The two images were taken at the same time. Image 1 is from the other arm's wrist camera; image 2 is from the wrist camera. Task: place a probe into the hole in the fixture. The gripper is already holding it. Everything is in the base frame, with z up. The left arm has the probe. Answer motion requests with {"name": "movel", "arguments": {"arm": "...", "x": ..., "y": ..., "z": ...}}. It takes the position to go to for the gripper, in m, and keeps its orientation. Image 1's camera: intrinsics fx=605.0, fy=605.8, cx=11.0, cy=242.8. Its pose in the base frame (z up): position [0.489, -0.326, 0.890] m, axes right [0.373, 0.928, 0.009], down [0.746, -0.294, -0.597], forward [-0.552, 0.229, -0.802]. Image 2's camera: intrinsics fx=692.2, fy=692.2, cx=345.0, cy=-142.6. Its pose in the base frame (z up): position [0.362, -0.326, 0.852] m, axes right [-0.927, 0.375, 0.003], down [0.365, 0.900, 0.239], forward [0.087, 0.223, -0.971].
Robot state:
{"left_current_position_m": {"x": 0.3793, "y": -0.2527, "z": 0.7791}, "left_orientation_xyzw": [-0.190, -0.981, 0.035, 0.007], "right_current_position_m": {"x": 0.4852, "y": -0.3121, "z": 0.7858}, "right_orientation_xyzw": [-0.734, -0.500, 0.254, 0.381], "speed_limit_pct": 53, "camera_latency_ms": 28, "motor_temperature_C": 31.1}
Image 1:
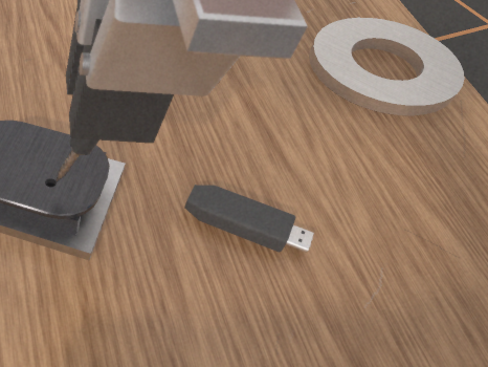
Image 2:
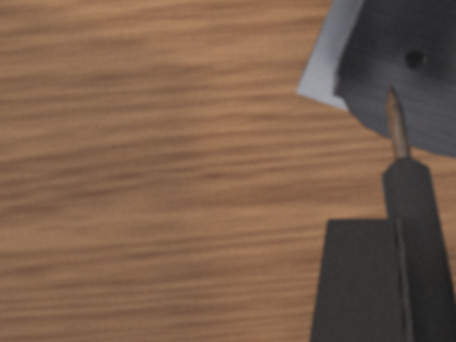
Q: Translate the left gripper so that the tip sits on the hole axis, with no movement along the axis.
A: {"name": "movel", "arguments": {"arm": "left", "x": 0.3746, "y": -0.2521, "z": 0.7791}}
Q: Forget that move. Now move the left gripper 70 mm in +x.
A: {"name": "movel", "arguments": {"arm": "left", "x": 0.4493, "y": -0.2527, "z": 0.7791}}
